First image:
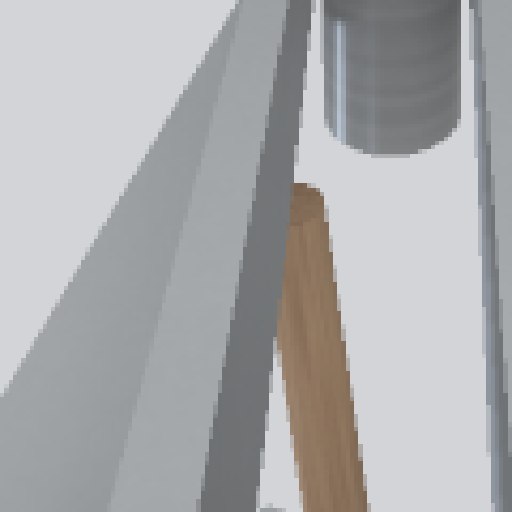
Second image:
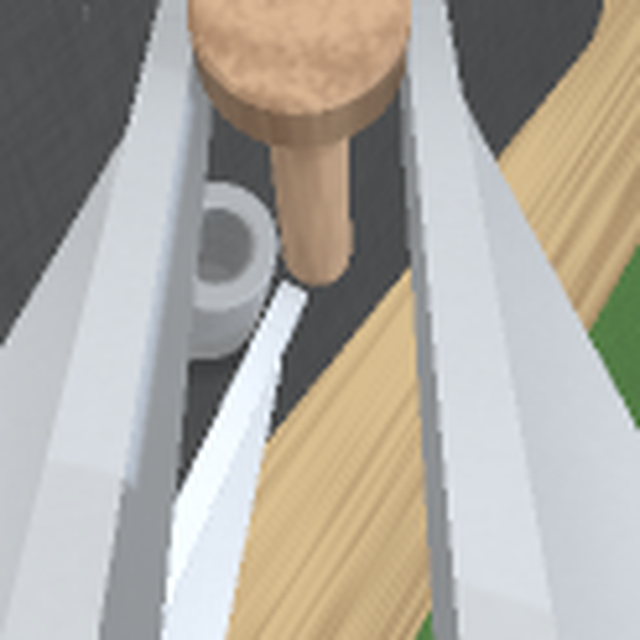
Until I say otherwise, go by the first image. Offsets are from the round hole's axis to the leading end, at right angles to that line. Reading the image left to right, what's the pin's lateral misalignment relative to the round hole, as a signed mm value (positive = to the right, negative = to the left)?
-9.8 mm
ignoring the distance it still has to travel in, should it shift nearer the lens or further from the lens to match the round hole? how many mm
nearer the lens, 1.7 mm
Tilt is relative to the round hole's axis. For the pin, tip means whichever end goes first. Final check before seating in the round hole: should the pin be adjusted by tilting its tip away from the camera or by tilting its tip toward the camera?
It should be adjusted by tilting its tip 3° toward the camera.
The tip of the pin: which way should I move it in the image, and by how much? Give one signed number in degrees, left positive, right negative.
-6°
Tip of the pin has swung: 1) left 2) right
1
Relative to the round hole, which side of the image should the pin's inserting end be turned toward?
Right
